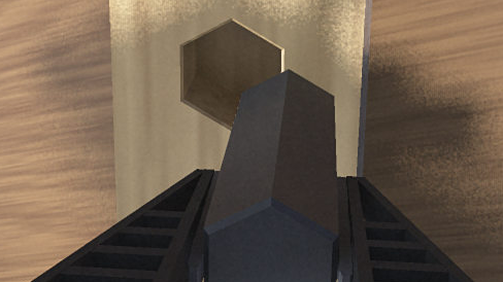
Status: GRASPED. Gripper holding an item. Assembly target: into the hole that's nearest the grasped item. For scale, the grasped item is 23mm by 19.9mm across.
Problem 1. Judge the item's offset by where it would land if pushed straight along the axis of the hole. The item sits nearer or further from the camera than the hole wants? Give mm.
Further, 3 mm.
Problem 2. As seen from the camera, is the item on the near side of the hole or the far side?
far
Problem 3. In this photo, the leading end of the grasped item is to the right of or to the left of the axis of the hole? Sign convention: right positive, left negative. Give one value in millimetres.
14
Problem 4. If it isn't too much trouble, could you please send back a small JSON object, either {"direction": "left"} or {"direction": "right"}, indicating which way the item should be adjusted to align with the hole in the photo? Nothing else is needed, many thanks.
{"direction": "left"}
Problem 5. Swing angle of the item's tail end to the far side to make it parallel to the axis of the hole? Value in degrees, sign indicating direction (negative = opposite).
0
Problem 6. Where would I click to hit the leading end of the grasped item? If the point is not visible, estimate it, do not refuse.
[287, 117]
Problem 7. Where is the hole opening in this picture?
[231, 75]
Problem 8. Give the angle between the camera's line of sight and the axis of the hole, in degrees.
21°
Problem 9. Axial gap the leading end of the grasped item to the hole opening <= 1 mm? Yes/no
no
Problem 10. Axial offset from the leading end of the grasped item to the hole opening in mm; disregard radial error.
10 mm
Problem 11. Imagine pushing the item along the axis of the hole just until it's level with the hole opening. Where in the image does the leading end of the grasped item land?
[289, 99]
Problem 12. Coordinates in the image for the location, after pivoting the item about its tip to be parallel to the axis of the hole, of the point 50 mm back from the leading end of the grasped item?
[272, 240]
